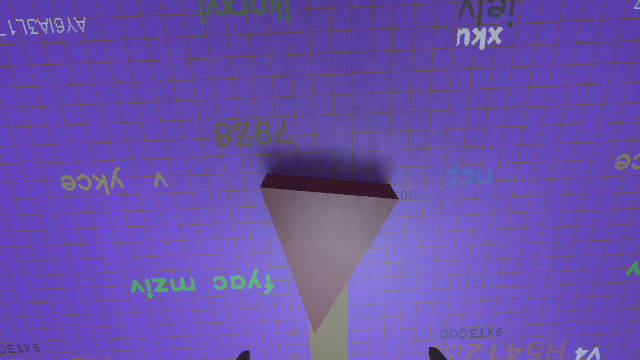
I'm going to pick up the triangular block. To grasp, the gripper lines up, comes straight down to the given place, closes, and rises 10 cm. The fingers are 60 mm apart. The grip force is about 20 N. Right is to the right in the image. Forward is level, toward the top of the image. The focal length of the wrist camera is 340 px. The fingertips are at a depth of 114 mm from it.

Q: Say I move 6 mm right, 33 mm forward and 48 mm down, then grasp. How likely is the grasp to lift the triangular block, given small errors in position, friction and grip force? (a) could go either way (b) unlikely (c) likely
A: b

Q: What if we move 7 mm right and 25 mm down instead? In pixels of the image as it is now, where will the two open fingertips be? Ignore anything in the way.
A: [280, 304] and [427, 301]

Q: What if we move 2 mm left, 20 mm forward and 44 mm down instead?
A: [262, 239] and [399, 236]
